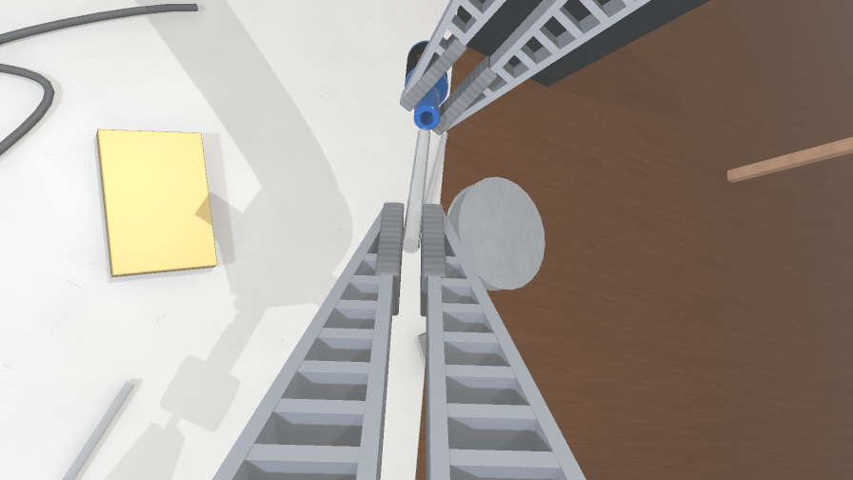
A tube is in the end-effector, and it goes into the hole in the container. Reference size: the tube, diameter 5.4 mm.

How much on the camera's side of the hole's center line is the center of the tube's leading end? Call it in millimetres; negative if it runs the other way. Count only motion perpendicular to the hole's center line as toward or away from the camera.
-3

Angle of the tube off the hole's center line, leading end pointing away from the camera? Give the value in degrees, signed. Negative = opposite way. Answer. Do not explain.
-1.0

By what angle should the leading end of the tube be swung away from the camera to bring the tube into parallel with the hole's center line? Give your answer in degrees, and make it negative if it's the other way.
1.0

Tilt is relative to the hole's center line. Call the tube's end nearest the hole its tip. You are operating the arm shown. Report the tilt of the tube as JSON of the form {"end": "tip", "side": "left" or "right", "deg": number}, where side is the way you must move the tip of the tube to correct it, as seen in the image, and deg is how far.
{"end": "tip", "side": "left", "deg": 2.7}

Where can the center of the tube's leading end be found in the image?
[424, 133]

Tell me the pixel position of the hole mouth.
[426, 118]

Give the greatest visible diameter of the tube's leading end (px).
13

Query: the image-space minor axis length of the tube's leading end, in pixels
12

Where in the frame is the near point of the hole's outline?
[426, 111]

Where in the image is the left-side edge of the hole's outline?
[419, 118]

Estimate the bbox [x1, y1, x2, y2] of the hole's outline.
[419, 111, 433, 125]

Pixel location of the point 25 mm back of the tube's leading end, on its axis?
[421, 159]

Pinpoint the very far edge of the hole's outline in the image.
[426, 125]

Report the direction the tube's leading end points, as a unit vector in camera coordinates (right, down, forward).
[0.04, -0.55, 0.83]

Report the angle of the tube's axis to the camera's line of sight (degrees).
22.8

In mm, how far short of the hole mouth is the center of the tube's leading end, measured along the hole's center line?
11 mm

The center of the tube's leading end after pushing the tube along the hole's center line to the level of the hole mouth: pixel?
[424, 124]
